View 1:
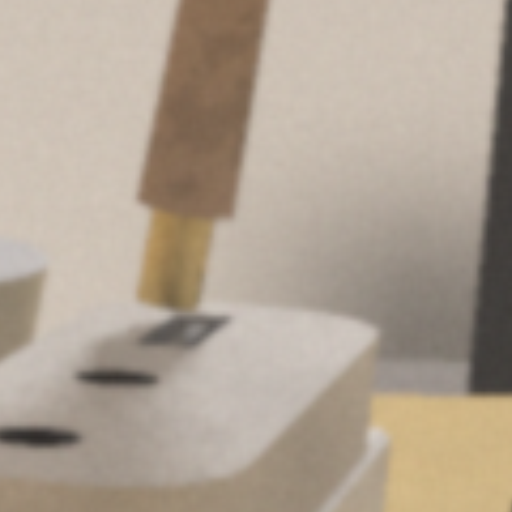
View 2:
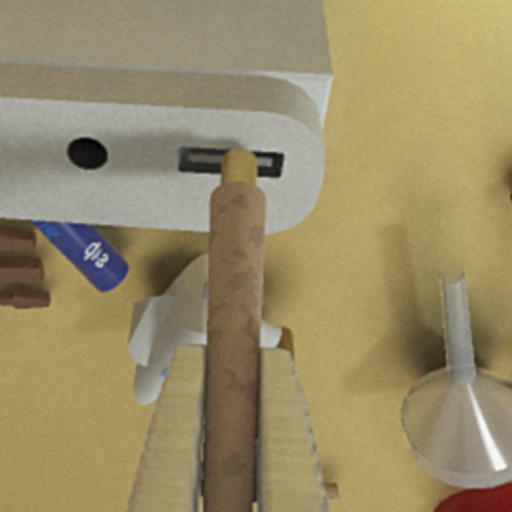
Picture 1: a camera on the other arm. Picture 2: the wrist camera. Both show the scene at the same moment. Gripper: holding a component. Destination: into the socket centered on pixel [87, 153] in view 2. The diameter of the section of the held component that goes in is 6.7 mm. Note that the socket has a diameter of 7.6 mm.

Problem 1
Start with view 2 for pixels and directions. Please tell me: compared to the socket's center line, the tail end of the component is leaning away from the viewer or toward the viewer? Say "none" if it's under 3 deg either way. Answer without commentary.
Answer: away

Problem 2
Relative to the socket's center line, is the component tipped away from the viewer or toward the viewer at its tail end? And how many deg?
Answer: 8 deg away

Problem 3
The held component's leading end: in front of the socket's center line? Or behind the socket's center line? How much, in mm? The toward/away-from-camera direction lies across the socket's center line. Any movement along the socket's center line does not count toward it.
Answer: 5 mm in front

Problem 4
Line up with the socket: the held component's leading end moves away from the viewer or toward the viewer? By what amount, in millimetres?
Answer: 5 mm away
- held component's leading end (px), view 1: (166, 304)
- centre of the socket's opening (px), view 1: (117, 378)
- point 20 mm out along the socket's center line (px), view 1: (128, 160)
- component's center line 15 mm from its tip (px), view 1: (194, 158)
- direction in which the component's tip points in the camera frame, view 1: [-0.16, 0.91, 0.39]
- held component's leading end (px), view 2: (239, 160)
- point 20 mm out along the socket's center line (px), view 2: (69, 223)
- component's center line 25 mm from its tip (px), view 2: (235, 267)
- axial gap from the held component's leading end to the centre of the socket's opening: 2 mm
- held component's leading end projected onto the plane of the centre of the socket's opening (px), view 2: (239, 153)
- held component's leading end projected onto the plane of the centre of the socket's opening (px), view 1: (165, 325)

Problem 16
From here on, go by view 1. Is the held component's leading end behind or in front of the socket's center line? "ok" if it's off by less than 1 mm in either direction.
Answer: behind

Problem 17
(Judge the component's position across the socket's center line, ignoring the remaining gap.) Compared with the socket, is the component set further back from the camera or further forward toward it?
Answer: Further back
